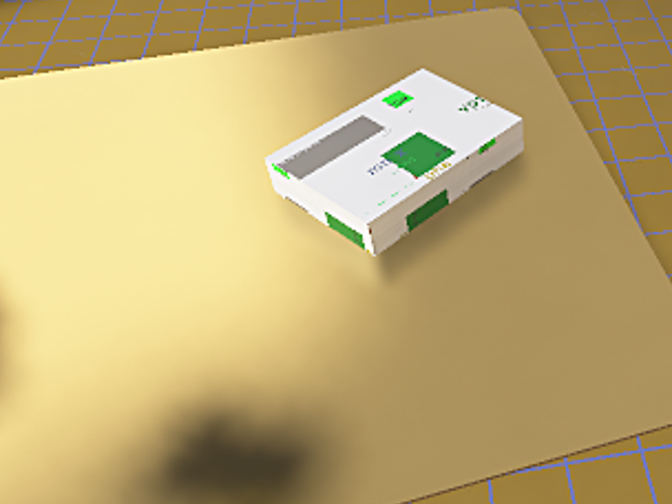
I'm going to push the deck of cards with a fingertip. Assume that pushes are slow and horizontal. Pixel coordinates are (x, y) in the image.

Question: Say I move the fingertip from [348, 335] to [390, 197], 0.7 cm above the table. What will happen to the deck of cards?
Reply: It slides along with almost no turn.
